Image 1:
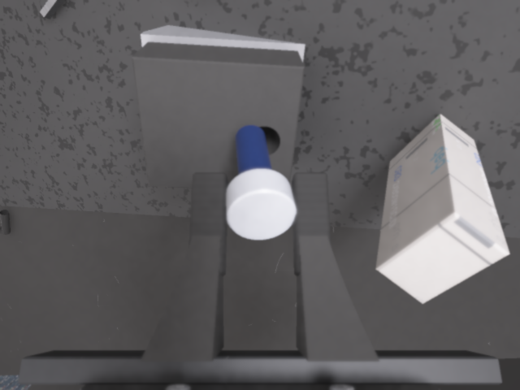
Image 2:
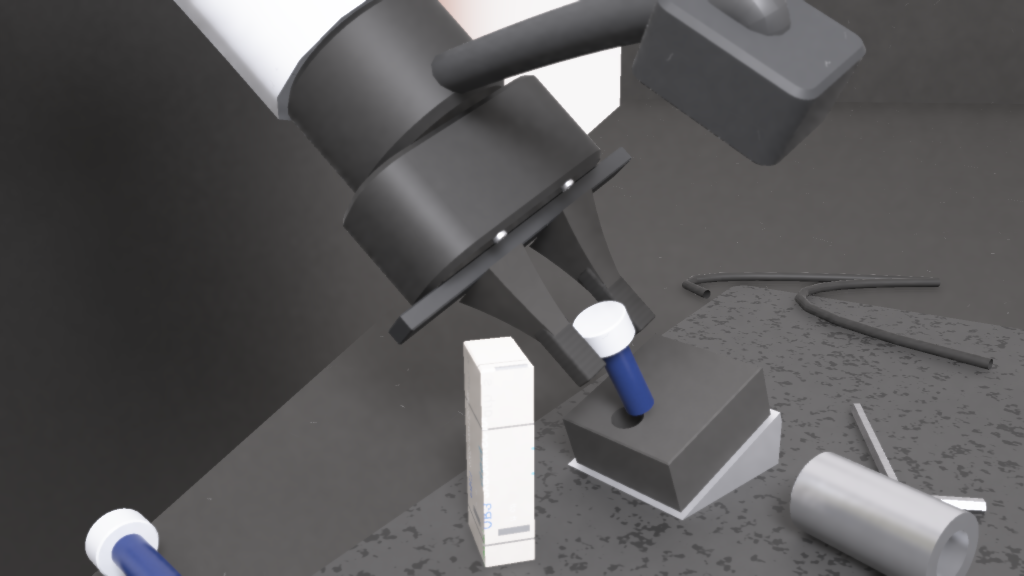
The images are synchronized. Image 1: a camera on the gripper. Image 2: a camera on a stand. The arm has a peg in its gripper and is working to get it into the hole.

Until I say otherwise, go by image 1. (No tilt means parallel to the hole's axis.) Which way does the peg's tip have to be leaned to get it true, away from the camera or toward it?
Away
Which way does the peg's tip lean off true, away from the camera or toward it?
Toward
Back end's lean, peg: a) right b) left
a
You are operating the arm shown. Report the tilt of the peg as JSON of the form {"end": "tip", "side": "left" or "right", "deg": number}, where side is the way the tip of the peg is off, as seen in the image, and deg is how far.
{"end": "tip", "side": "left", "deg": 5}
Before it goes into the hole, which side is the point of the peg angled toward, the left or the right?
It's angled toward the left.
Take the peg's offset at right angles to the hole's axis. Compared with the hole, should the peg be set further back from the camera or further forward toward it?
Further back
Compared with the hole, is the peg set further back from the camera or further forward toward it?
Further forward
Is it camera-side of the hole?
Yes.
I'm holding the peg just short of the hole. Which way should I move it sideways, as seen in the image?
Right.
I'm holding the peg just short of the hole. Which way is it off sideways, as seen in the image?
Left.
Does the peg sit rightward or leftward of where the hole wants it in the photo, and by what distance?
Leftward, 4.8 mm
